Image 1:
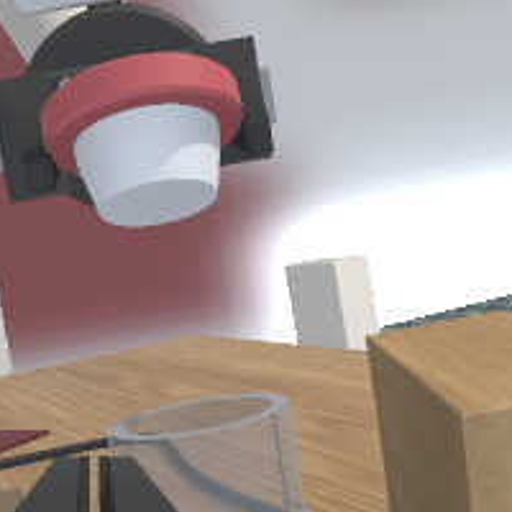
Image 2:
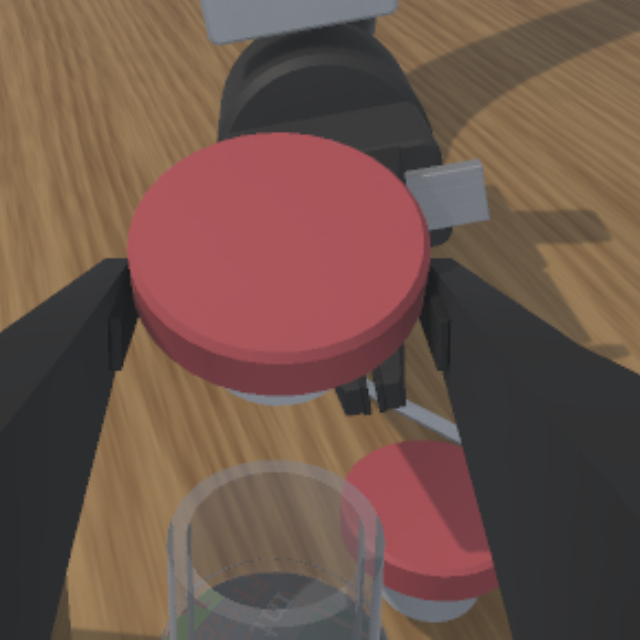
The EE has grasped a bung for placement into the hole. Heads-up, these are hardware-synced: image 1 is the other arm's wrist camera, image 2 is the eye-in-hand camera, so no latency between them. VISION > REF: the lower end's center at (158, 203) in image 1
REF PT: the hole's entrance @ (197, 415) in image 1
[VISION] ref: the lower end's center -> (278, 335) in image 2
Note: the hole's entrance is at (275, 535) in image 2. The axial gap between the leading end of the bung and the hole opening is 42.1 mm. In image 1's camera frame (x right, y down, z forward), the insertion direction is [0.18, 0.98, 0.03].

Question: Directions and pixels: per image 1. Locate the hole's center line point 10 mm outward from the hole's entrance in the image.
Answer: (188, 365)
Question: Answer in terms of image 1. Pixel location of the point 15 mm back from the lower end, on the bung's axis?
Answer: (145, 136)
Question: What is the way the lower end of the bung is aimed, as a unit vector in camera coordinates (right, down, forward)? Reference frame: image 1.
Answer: [0.15, 0.94, -0.29]
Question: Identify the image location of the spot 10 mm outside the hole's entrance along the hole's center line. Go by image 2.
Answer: (276, 487)
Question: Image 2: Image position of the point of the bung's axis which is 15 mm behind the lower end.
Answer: (278, 269)
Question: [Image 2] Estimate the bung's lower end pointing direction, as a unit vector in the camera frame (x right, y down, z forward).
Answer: [0.00, 0.78, 0.63]
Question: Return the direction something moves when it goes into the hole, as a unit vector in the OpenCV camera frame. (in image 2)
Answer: [-0.01, 0.94, 0.35]
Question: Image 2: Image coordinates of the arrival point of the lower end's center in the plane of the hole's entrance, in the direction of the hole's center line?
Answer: (275, 554)
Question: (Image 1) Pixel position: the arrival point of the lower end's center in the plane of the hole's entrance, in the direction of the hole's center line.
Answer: (196, 411)
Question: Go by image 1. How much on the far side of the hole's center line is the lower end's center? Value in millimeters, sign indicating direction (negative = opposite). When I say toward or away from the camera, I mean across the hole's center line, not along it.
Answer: +4.1
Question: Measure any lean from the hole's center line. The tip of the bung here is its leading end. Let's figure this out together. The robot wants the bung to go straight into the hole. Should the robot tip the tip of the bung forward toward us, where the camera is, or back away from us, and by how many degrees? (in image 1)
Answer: Back away from us, 19 degrees.
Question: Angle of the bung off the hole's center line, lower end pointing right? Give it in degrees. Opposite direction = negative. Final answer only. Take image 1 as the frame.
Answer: 0
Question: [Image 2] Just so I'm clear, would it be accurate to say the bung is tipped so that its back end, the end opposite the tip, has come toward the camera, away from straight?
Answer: Yes
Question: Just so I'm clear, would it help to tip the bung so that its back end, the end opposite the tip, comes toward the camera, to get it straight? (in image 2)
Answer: No
